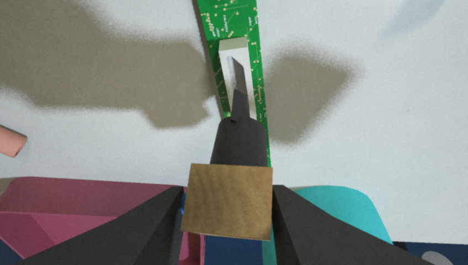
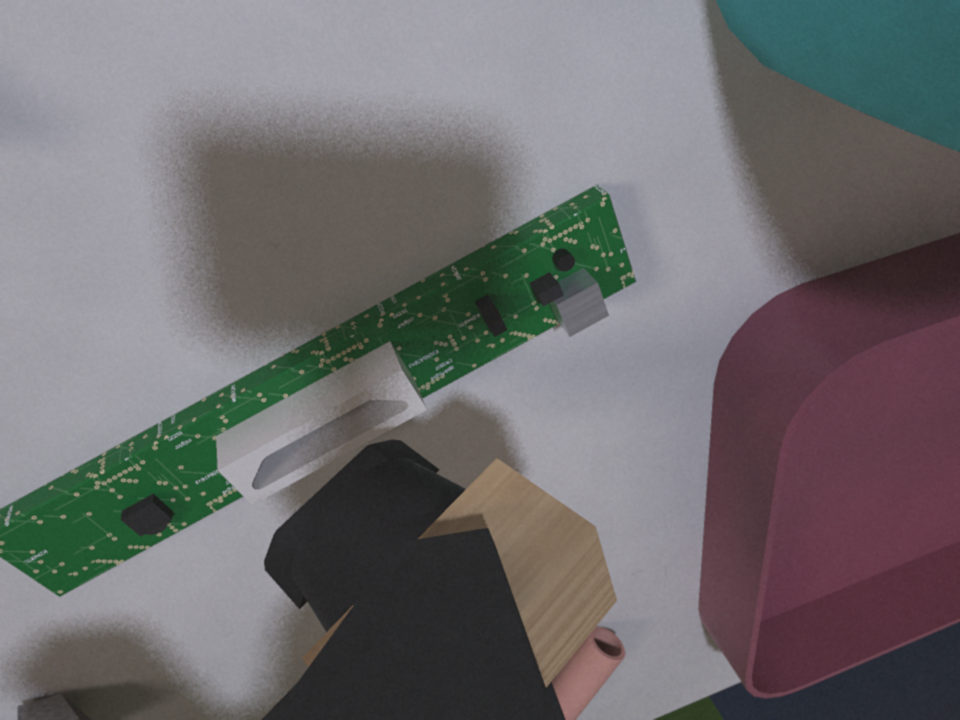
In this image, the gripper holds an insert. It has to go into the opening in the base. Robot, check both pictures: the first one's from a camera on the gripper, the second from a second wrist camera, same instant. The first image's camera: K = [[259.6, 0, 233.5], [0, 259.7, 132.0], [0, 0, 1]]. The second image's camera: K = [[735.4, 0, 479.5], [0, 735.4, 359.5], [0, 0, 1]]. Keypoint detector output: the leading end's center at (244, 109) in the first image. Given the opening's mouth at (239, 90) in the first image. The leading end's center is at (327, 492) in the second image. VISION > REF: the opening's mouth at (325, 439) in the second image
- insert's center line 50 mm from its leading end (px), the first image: (233, 231)
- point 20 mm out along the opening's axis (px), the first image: (240, 116)
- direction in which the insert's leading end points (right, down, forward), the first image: [0.09, -0.92, 0.38]
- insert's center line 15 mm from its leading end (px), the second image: (373, 535)
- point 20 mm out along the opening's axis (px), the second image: (340, 504)
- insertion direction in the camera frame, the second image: [-0.31, -0.54, 0.78]
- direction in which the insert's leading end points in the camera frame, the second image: [-0.69, -0.40, 0.61]
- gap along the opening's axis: 17.3 mm
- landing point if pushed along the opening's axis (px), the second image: (314, 436)
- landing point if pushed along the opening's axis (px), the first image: (243, 87)
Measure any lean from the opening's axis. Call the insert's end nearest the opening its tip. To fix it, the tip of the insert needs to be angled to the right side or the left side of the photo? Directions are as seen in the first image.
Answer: It needs to be angled to the left side.
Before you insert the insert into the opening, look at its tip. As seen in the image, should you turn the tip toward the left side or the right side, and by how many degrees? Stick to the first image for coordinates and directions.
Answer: The left side, 6 degrees
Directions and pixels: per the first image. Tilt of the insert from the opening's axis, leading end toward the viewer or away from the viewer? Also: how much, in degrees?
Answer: toward, 25°
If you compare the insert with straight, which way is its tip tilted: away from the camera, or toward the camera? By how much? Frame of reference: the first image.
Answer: Toward the camera, 25 degrees
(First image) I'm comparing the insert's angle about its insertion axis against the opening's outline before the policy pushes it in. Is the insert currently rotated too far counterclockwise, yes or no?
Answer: No.
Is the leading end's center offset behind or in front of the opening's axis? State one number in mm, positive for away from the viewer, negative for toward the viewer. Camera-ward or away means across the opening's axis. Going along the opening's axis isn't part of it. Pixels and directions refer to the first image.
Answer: -1.6
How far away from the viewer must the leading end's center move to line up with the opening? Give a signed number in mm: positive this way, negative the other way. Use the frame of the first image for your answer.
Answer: 1.6
